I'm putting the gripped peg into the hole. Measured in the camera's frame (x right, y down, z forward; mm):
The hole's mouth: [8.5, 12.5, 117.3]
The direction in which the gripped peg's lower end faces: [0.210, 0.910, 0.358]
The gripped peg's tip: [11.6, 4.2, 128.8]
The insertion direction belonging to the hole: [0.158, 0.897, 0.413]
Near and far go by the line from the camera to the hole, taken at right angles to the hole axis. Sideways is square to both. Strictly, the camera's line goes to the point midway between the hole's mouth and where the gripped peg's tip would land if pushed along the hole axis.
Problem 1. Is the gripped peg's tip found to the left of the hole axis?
No

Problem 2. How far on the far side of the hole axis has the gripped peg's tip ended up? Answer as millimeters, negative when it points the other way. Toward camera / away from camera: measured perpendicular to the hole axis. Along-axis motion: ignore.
14.0

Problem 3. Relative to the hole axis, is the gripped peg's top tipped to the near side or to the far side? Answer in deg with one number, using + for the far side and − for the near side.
3

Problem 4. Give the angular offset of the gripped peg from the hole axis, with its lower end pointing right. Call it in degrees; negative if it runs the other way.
3
